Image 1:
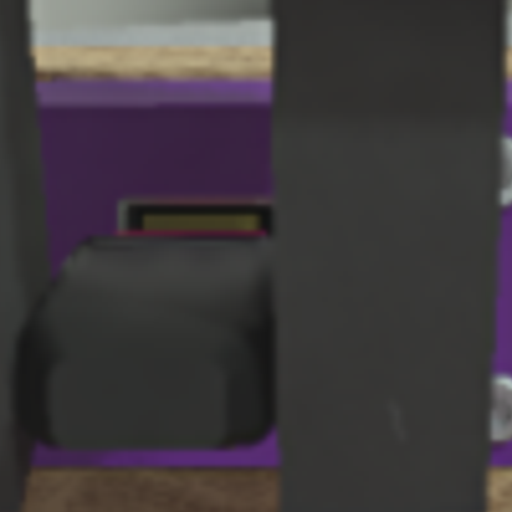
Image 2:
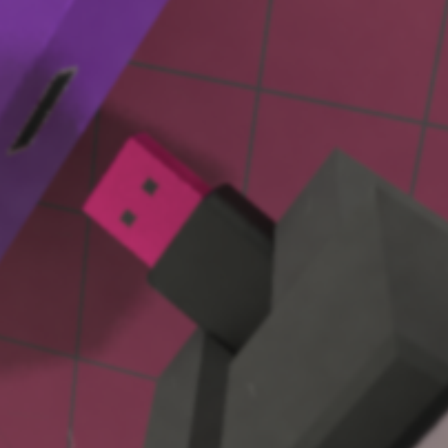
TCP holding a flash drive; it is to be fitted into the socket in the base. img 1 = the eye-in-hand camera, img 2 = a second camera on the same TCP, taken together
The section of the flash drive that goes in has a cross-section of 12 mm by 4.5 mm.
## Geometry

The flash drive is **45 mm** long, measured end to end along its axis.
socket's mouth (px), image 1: x=200, y=234
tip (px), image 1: x=190, y=260
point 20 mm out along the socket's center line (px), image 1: x=182, y=281
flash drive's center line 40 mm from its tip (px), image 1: x=145, y=384
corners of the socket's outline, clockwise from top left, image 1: x=124, y=205, x=274, y=205, x=275, y=263, x=125, y=264
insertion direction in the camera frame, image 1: [0.00, -0.21, 0.98]
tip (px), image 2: x=112, y=169
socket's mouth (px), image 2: x=41, y=111
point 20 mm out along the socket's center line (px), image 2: x=162, y=211
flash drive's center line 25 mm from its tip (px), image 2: x=263, y=296
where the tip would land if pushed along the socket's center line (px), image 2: x=41, y=111
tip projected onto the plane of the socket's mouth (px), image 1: x=199, y=234
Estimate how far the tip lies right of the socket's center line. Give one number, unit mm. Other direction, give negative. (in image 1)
0.0
